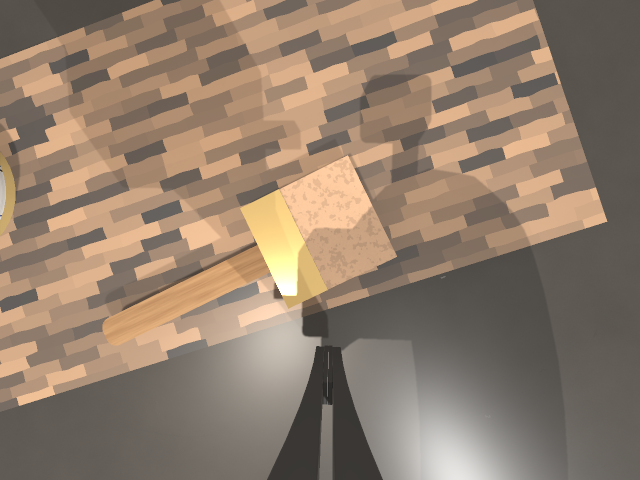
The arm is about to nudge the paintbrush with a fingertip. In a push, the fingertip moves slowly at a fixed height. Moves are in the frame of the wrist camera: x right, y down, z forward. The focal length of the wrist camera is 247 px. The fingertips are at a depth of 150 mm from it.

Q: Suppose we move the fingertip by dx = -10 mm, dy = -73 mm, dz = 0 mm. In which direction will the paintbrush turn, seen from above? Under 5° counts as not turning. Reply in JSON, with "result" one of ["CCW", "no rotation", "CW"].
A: {"result": "CCW"}

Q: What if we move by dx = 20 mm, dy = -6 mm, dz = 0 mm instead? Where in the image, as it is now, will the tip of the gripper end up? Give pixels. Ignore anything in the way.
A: (360, 344)

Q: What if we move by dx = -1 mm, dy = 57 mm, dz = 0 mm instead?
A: (326, 448)
